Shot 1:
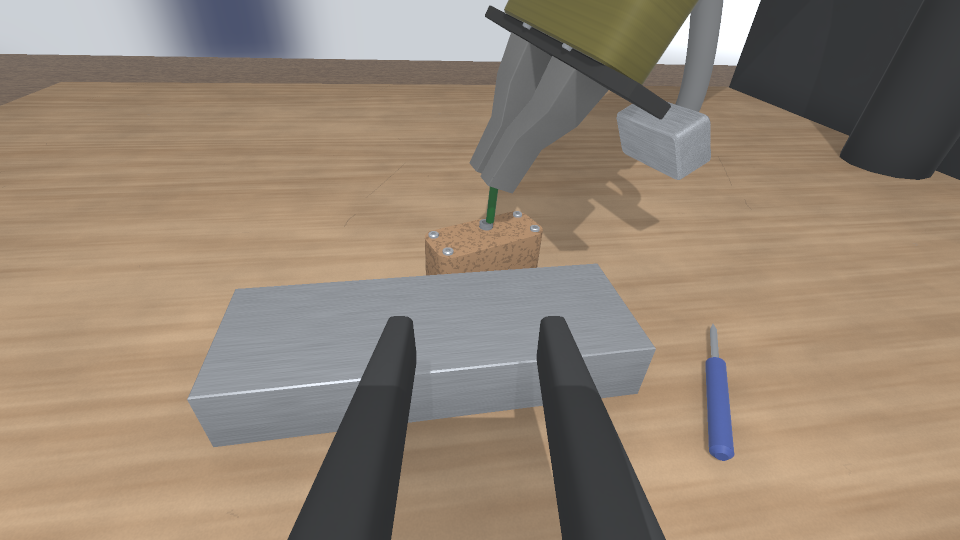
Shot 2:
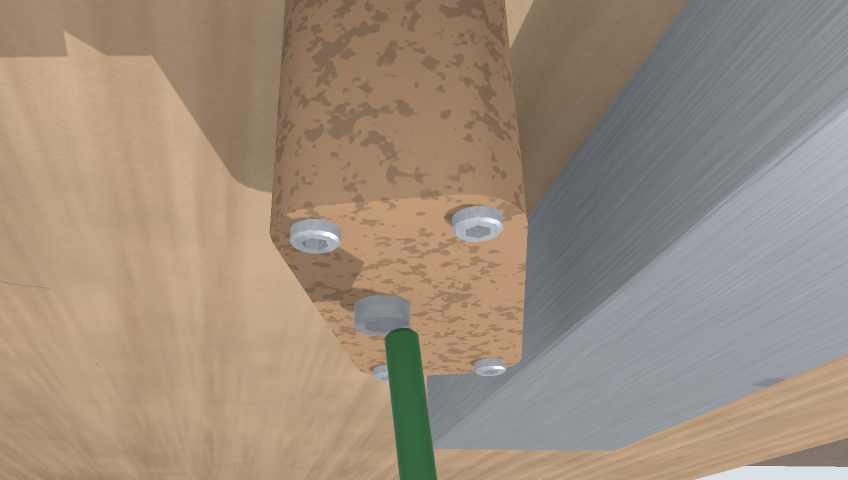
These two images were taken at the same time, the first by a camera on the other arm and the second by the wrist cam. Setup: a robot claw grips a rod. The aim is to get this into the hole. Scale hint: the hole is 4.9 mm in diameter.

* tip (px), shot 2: (400, 332)
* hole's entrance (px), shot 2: (382, 326)
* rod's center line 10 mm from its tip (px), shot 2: (409, 404)
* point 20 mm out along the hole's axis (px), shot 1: (488, 189)
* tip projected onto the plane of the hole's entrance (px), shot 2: (400, 323)
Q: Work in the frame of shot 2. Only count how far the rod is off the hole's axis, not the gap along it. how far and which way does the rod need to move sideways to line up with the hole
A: 2 mm left
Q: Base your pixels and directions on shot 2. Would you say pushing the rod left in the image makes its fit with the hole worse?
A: No
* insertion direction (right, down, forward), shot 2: [-0.03, -0.90, 0.43]
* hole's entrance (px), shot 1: (486, 222)
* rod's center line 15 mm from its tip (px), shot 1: (492, 199)
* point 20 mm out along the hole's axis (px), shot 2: (383, 477)
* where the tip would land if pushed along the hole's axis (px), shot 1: (489, 224)
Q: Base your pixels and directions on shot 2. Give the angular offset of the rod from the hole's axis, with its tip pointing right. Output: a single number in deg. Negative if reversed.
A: -6
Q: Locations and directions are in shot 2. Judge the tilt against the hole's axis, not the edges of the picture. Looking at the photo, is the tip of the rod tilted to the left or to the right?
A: To the left.
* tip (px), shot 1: (489, 222)
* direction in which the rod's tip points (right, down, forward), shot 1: [-0.08, 0.76, 0.65]
